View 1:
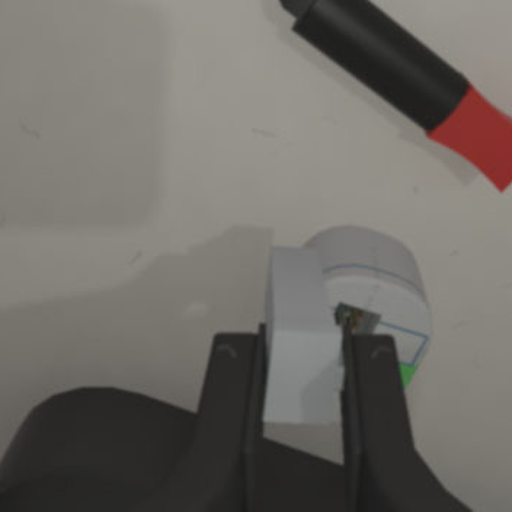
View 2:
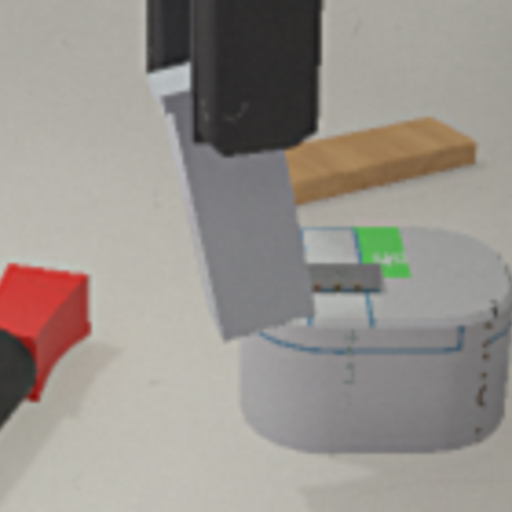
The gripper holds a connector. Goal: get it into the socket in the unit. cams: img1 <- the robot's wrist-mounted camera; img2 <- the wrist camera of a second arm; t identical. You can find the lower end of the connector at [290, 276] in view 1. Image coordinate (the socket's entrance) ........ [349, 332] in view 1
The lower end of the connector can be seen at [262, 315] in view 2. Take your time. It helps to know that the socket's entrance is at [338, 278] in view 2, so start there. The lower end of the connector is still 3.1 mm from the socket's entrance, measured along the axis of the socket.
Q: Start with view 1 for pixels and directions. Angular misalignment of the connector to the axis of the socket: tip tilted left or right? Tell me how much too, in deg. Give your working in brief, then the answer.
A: Tip at [290, 276]
20 mm back along its center line: [297, 339]
If it were straight, that would be at [285, 363]
The difference has a component of 13.2 px right
At about 7.5 px/mm, that's 13.2 / 7.5 = 1.8 mm
Its tail end leans asin(1.8 / 20) = 5° that way, so its tip points left
=> Left, 5 deg

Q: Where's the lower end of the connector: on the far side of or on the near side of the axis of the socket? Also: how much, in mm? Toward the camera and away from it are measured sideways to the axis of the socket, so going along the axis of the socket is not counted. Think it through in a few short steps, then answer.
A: View 1: tip at [290, 276], socket at [349, 332]
View 2: tip at [262, 315], socket at [338, 278]
Let g be the gap along the axis, d the offset away from view 1's camera, and s the offset to the right in view 1
s ≈ -9.9 mm
In view 1 it looks -9.5 mm out along the axis: 0.64 g + 0.77 d + 0.05 s = -9.5
In view 2 it looks -8.2 mm across the axis (right is positive): 0.89 d - 0.46 s = -8.2
Solving: g = 3.2 mm, d = -14.3 mm
=> Near side, 14.3 mm

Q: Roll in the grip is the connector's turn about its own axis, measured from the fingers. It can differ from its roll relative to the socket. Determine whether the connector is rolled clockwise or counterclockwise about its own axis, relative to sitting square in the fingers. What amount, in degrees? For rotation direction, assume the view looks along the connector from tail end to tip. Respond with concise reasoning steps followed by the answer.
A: Across its tip, its midline runs from [267, 274] to [312, 278]
Square in the fingers, that would run from [267, 276] to [313, 275]
So it's rolled about 6° clockwise
=> Clockwise, 6 deg

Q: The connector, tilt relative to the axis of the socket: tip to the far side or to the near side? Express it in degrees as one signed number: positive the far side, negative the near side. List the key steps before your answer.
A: Tip at [290, 276]
20 mm back along its center line: [297, 339]
If it were straight, that would be at [285, 363]
The difference has a component of 21.1 px to the near side
At about 5.93 px/mm, that's 21.1 / 5.93 = 3.6 mm
Its tail end leans asin(3.6 / 20) = 10° that way, so its tip points to the far side
=> +10

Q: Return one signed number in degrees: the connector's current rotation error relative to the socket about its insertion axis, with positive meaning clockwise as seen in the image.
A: -13
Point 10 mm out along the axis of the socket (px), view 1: [352, 373]
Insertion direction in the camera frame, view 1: [-0.01, -0.40, 0.92]
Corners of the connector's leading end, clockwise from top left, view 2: [209, 314], [298, 288], [316, 316], [224, 344]
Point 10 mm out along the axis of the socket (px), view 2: [341, 203]
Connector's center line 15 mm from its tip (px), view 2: [236, 193]
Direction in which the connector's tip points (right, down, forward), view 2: [0.15, 0.90, 0.40]
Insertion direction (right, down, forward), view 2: [-0.05, 0.91, 0.40]
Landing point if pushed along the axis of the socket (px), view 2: [261, 339]
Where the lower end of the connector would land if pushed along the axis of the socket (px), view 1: [290, 265]
